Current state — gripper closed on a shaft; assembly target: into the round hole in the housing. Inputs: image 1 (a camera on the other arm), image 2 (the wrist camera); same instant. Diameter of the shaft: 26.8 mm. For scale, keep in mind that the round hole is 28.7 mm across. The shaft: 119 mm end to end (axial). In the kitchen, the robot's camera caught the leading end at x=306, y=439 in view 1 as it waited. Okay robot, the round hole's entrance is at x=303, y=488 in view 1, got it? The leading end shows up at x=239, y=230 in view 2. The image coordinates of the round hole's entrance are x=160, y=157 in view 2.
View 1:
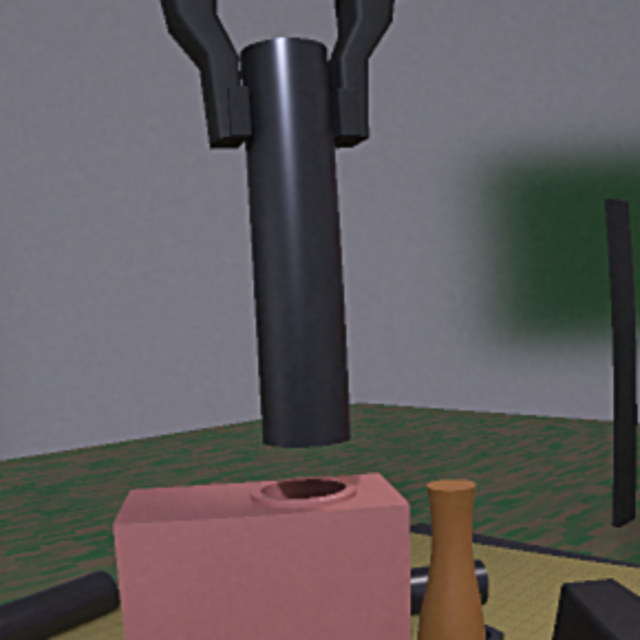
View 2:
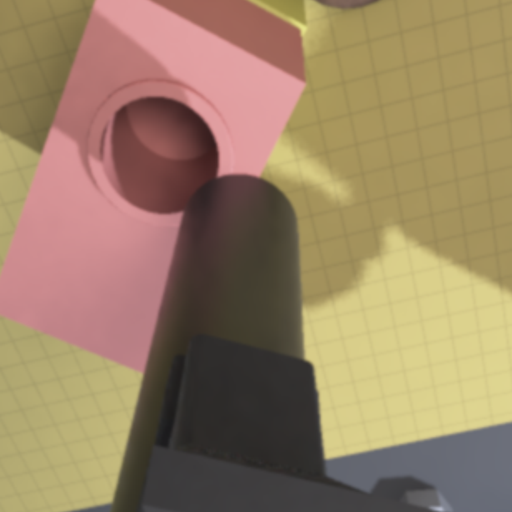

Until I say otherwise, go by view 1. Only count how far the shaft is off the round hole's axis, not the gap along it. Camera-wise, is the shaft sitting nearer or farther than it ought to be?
nearer

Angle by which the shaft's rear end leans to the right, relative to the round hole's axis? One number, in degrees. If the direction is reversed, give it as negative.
0

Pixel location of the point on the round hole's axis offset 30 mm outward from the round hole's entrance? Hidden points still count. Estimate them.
x=298, y=399

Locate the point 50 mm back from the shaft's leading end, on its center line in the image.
x=297, y=273

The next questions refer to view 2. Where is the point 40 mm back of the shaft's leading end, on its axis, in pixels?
x=231, y=314

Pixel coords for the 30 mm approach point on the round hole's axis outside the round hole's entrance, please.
x=143, y=204

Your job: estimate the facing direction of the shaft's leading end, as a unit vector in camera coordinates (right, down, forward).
[-0.01, -0.57, 0.82]

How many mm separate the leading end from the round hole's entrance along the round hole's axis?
20.0 mm

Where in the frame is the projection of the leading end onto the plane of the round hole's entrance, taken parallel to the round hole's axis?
x=243, y=198

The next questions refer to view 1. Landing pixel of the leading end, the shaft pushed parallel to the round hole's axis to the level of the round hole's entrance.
x=309, y=504

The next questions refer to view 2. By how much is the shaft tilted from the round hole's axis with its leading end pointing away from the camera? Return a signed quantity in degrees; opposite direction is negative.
0
